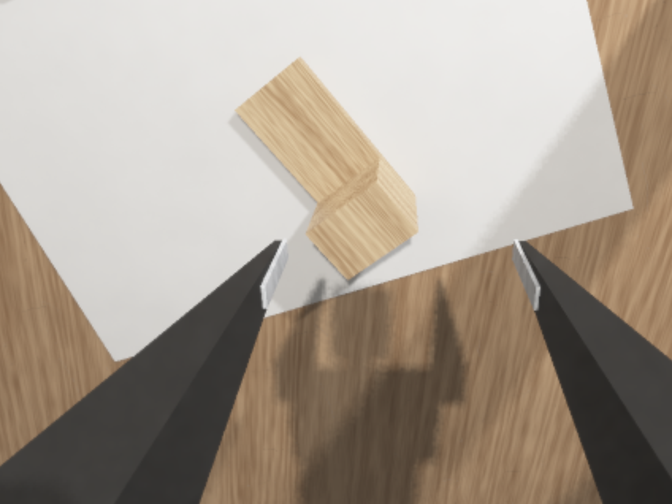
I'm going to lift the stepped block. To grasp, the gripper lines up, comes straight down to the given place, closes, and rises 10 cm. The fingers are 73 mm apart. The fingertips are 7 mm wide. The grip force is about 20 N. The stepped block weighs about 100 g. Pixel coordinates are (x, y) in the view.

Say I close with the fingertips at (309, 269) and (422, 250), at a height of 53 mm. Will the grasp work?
No.
